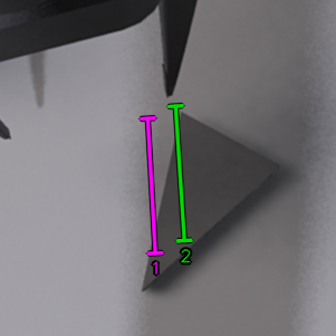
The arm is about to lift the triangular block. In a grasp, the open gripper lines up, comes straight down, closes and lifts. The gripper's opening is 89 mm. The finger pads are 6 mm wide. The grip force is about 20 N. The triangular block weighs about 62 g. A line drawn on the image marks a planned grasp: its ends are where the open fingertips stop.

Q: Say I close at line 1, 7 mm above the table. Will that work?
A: No
